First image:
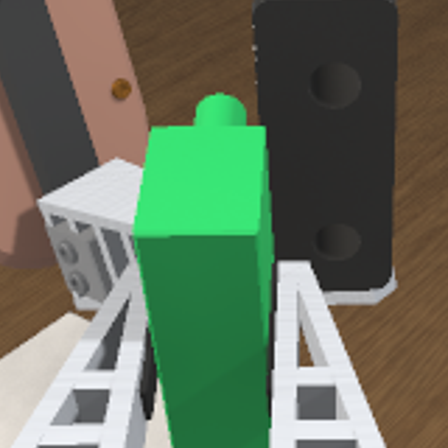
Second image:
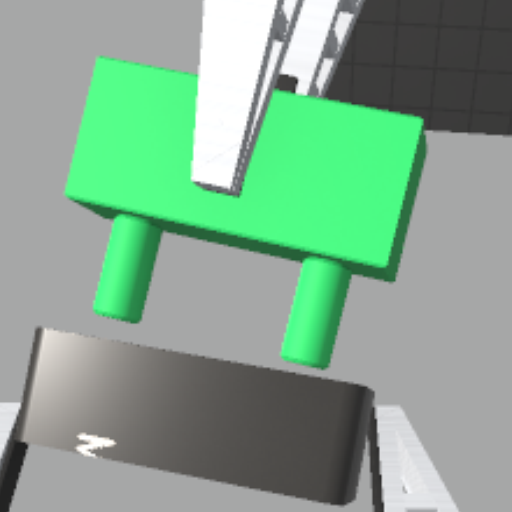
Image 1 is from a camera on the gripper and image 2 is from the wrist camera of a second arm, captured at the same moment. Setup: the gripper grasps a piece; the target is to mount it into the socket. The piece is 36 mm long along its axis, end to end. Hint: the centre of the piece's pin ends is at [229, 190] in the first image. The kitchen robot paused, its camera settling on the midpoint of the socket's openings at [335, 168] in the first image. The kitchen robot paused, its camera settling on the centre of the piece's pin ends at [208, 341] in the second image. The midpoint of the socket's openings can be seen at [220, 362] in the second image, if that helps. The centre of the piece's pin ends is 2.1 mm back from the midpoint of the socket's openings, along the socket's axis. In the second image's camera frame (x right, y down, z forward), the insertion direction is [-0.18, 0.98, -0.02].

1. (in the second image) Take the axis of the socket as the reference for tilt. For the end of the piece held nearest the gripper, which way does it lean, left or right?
right
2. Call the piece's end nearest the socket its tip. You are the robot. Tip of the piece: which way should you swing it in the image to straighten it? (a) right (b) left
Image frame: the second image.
a
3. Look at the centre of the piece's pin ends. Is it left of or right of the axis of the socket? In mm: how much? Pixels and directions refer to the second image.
left, 2.5 mm
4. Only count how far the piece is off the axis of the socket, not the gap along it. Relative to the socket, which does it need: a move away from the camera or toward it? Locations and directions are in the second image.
away
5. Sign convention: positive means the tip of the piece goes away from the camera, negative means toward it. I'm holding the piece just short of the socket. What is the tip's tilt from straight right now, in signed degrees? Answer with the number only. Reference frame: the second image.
3
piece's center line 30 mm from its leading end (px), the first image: [216, 333]
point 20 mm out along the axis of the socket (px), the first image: [341, 249]
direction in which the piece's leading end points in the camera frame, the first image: [-0.03, -0.68, 0.73]
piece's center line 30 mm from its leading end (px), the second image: [256, 144]
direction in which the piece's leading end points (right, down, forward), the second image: [-0.24, 0.97, 0.02]
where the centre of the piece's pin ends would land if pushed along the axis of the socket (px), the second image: [205, 355]
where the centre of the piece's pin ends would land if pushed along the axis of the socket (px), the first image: [229, 182]
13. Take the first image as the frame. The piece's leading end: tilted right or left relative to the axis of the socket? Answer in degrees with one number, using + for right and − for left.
2
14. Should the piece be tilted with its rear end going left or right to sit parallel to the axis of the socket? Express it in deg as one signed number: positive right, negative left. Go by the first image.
2
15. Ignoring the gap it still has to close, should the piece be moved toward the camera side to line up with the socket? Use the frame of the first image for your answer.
Yes
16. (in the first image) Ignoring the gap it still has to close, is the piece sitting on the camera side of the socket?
No
